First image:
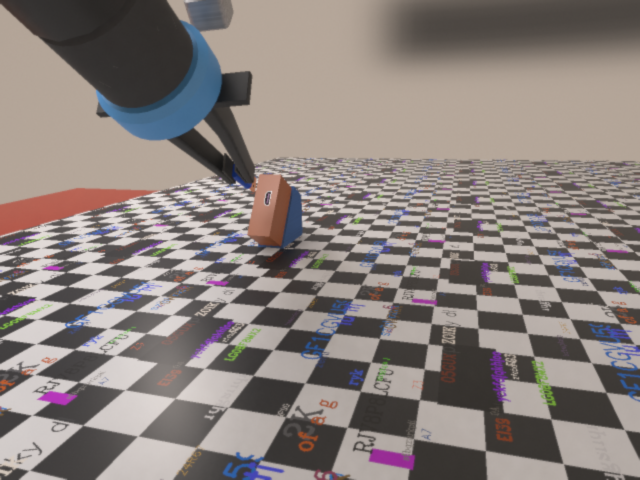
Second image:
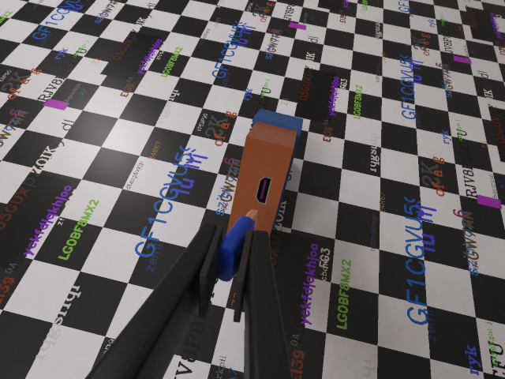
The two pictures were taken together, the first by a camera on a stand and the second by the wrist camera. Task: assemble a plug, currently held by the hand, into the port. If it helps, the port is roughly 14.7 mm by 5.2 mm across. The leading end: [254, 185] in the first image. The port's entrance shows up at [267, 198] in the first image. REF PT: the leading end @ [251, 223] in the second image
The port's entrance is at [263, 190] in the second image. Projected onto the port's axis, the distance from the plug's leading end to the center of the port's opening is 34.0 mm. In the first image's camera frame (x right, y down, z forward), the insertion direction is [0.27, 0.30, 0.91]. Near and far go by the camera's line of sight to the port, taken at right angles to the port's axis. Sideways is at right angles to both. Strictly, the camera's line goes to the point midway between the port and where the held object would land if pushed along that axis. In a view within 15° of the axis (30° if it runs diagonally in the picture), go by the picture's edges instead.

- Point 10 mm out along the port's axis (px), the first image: [263, 194]
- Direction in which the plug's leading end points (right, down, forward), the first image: [0.39, 0.32, 0.86]
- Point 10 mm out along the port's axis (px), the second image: [260, 198]
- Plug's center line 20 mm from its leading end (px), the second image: [236, 246]
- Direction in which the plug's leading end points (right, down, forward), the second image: [0.29, -0.36, 0.89]
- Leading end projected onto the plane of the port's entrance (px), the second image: [262, 191]
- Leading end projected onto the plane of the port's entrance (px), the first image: [267, 198]
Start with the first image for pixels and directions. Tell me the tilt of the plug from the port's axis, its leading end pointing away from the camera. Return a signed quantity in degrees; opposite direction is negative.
-6.2
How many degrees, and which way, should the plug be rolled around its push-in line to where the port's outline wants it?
6.6° clockwise.
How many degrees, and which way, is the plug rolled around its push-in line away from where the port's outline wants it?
6.6° counterclockwise.
